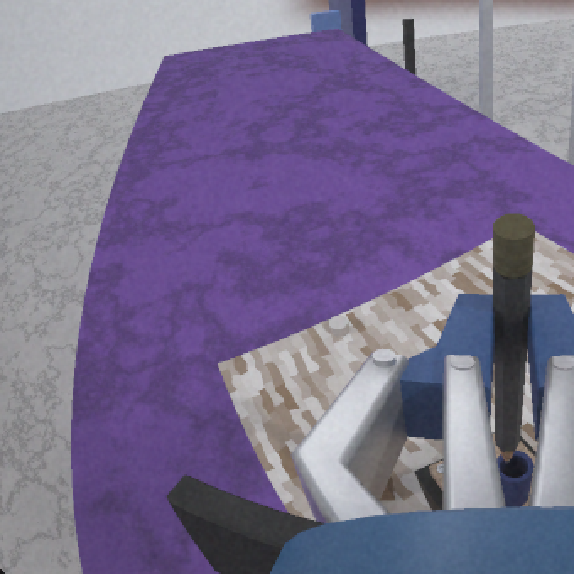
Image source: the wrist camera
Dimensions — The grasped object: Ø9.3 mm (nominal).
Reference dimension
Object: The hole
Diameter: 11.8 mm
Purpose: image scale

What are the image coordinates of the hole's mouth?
[514, 466]
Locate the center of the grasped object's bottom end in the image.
[506, 462]
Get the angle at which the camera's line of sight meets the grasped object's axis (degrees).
22.3°
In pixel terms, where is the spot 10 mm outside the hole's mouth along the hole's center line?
[514, 458]
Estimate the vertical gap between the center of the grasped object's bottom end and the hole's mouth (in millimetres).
8.4 mm
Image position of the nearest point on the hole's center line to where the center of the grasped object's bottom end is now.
[514, 459]
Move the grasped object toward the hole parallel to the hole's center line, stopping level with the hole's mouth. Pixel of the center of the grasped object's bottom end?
[506, 469]
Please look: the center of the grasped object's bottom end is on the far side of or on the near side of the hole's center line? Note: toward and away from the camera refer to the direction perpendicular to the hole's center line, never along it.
near side
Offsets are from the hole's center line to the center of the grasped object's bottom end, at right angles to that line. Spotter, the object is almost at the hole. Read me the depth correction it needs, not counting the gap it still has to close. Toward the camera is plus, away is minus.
-1.9 mm
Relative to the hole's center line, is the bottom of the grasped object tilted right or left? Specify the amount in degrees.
0.0°
